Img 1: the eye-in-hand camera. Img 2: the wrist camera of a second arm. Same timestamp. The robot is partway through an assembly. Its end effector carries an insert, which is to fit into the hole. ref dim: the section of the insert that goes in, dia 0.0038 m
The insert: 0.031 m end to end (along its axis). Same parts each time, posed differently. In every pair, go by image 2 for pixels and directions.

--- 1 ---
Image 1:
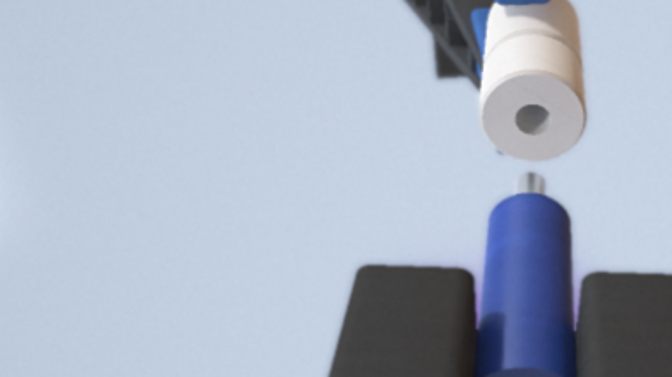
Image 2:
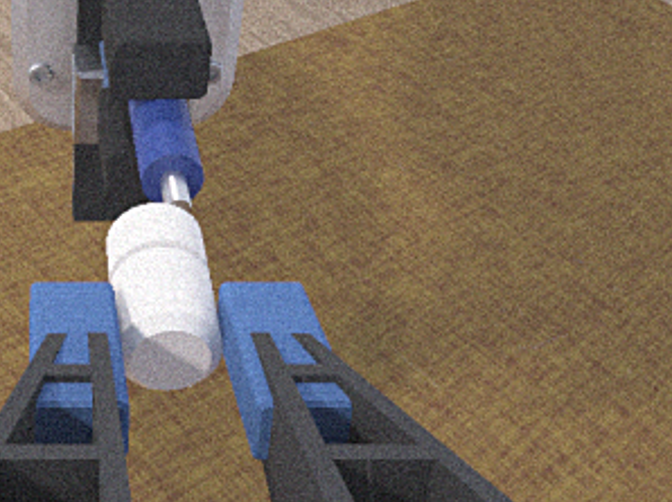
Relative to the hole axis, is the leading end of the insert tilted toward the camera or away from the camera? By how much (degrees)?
away, 1°
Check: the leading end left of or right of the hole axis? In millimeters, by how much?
right, 4.0 mm
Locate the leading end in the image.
x=178, y=210
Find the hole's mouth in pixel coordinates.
x=154, y=240

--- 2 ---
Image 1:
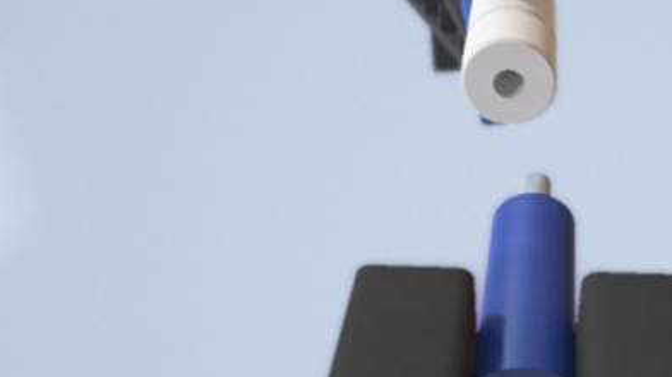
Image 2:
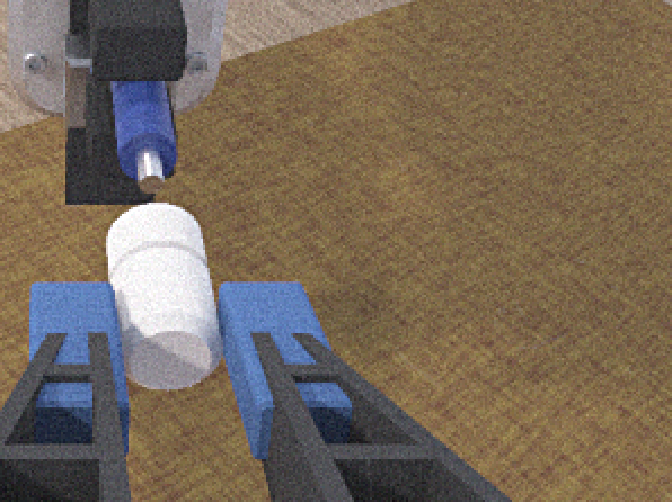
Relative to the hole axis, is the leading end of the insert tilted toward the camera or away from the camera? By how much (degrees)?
away, 1°
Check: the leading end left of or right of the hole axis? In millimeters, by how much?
right, 0.8 mm
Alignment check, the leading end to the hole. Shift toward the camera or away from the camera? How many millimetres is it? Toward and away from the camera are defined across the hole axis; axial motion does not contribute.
toward, 4.1 mm
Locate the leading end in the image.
x=151, y=184
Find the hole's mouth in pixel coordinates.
x=154, y=240

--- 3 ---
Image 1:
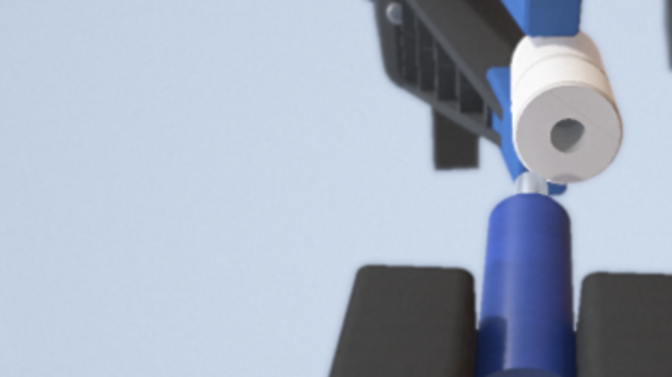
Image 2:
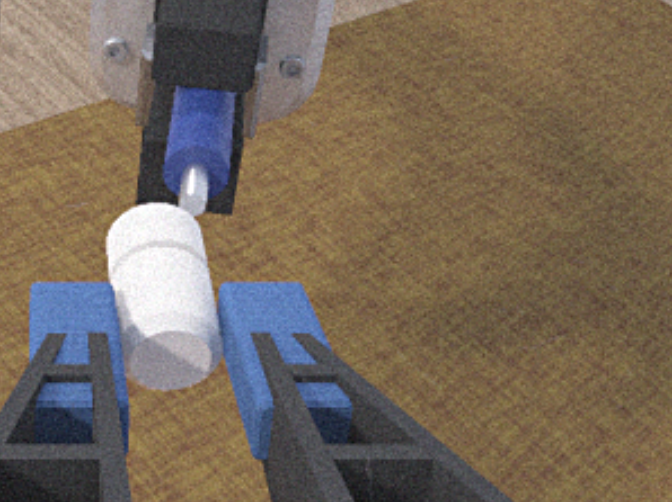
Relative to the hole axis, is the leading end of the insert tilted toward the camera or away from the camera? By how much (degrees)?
0°
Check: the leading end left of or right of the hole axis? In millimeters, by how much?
right, 5.9 mm
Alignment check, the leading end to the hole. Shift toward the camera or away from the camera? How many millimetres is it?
away, 3.0 mm
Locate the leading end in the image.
x=192, y=205
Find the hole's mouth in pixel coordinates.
x=154, y=240

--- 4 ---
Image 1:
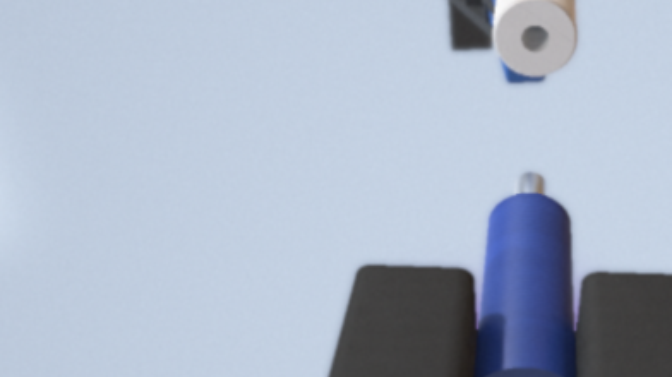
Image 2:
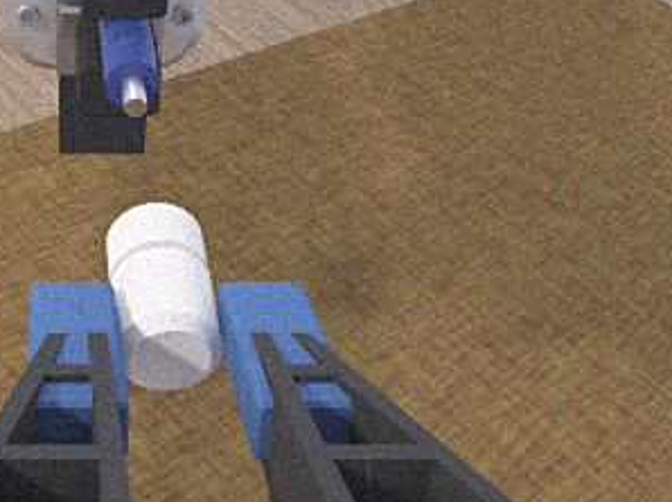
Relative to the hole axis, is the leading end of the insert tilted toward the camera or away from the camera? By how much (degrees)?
0°
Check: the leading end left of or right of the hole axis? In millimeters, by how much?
0.0 mm
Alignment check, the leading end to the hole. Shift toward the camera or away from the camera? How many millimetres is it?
0.0 mm
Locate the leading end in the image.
x=135, y=107
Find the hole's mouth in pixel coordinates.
x=154, y=240

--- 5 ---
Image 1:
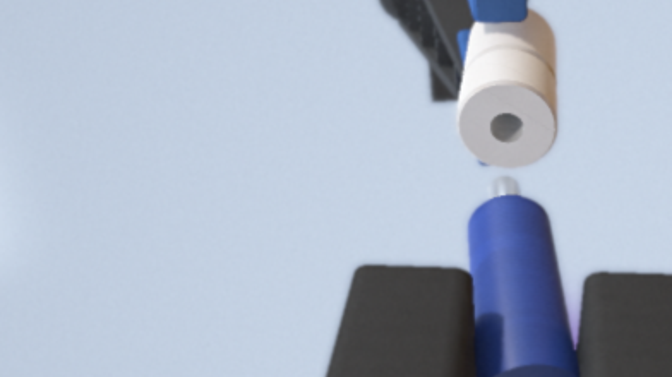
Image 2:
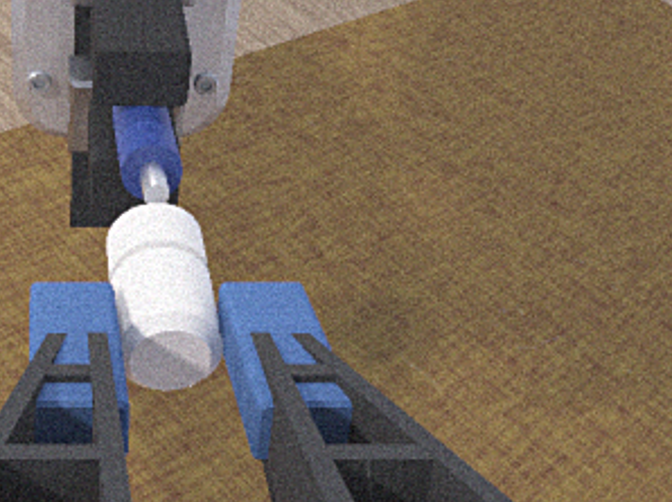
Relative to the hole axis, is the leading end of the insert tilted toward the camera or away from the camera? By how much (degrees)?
toward, 7°
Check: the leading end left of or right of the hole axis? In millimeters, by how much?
right, 1.2 mm
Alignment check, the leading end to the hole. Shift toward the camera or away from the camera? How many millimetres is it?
toward, 0.3 mm
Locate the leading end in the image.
x=156, y=195
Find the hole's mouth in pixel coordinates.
x=154, y=240
